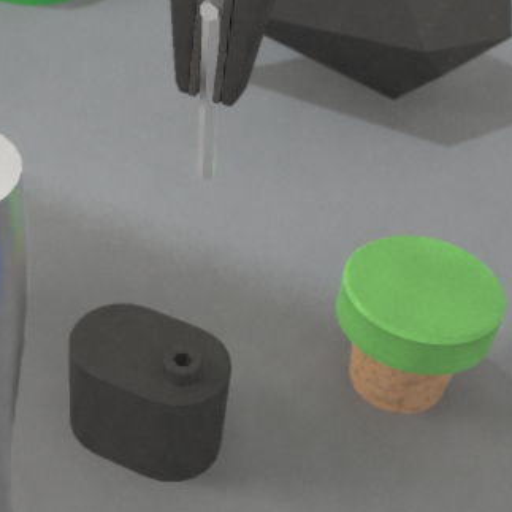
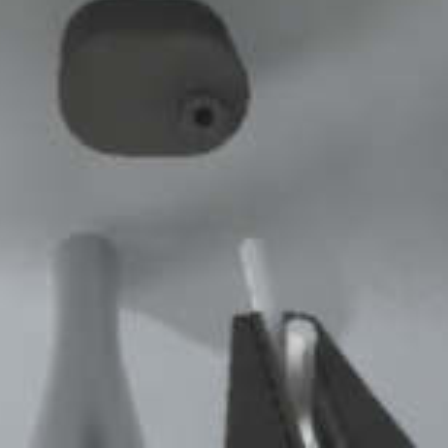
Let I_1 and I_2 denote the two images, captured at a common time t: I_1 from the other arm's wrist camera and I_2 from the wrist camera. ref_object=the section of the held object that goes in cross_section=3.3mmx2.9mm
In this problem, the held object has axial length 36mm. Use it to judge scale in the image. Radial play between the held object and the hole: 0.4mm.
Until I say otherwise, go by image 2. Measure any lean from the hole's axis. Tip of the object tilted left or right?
Right

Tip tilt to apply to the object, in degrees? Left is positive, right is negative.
+2°

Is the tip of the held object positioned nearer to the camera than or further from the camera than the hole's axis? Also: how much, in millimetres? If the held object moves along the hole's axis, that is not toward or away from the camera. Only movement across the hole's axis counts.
0.9 mm further

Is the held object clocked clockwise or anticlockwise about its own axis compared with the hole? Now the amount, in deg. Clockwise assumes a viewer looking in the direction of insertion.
Unclear from this view: somewhere between 9° clockwise and 24° anticlockwise. I'd look again from closer, or from another side.

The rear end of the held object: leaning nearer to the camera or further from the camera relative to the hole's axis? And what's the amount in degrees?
6° further

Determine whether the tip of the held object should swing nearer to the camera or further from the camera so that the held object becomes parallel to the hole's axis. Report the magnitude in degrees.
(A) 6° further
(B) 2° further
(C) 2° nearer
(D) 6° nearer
A
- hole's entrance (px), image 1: (183, 358)
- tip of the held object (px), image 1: (206, 175)
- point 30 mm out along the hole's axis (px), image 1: (193, 251)
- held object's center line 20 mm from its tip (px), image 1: (210, 84)
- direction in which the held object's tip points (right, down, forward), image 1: [0.04, 0.67, 0.74]
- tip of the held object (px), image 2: (251, 245)
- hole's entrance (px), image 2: (204, 117)
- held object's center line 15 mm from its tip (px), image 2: (268, 313)
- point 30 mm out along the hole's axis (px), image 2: (224, 186)
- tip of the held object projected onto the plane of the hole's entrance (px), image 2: (211, 120)
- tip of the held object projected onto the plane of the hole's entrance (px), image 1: (187, 362)
